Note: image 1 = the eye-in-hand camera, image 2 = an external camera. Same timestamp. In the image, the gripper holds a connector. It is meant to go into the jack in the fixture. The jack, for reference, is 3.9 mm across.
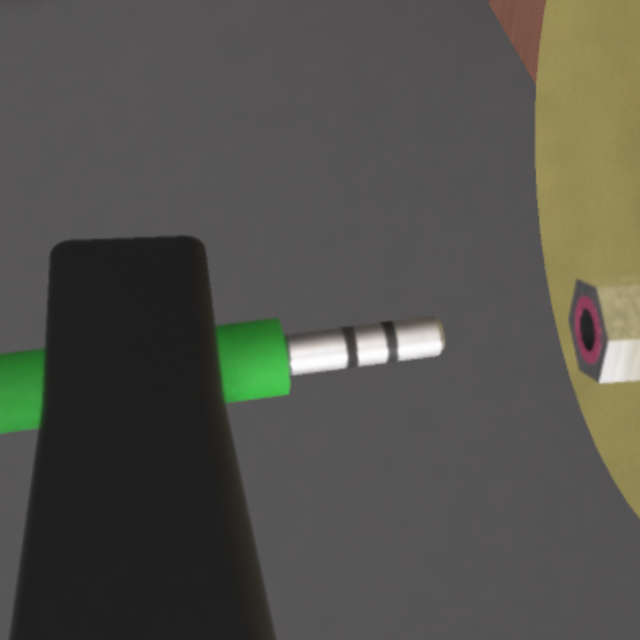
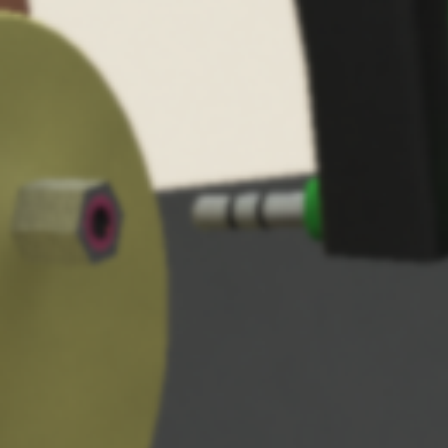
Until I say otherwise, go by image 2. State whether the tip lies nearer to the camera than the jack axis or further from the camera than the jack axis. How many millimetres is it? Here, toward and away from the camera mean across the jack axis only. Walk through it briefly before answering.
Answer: Image 2: tip at (198, 213), jack at (100, 223)
Image 1: tip at (440, 334), jack at (587, 329)
Let g be the gap along the axis, d the offset away from image 2's camera, and s the offset downward in image 2
s ≈ -1.3 mm
In image 2 it looks 10.4 mm out along the axis: 0.84 g + 0.55 d = 10.4
In image 1 it looks -0.4 mm across the axis (down is positive): 0.56 d - 0.83 s = -0.4
Solving: g = 14.1 mm, d = -2.6 mm
Answer: Nearer, 2.6 mm

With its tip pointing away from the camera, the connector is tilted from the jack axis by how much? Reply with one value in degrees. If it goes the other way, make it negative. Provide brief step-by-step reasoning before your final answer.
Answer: If it were straight, the connector would be seen about 59° from end-on
It's seen about 61° from end-on
Its tail end leans 61 - 59 = 2° further from the camera, so its tip points nearer to the camera
Answer: -2

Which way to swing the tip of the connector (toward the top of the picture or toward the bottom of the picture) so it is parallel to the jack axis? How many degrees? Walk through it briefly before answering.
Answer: Tip at (198, 213)
10 mm back along its center line: (282, 211)
If it were straight, that would be at (281, 216)
The difference has a component of 5.1 px toward the top of the picture
At about 9.59 px/mm, that's 5.1 / 9.59 = 0.5 mm
Its tail end leans asin(0.5 / 10) = 3° that way, so its tip points toward the bottom of the picture
Answer: Up, 3°

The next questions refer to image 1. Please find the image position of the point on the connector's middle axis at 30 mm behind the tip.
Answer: (97, 380)

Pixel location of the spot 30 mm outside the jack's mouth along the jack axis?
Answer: (255, 351)

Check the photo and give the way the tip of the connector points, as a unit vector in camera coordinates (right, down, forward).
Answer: [0.99, -0.12, 0.07]

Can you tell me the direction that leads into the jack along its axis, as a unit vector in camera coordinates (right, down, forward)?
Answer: [1.00, -0.06, 0.06]

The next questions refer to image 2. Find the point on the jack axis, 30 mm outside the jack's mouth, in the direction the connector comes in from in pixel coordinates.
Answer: (343, 230)

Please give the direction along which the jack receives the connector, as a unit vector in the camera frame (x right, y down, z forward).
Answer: [-0.79, 0.00, 0.62]

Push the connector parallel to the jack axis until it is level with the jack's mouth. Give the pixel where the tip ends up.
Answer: (87, 210)

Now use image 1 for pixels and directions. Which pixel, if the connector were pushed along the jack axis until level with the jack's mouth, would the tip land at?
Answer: (598, 324)
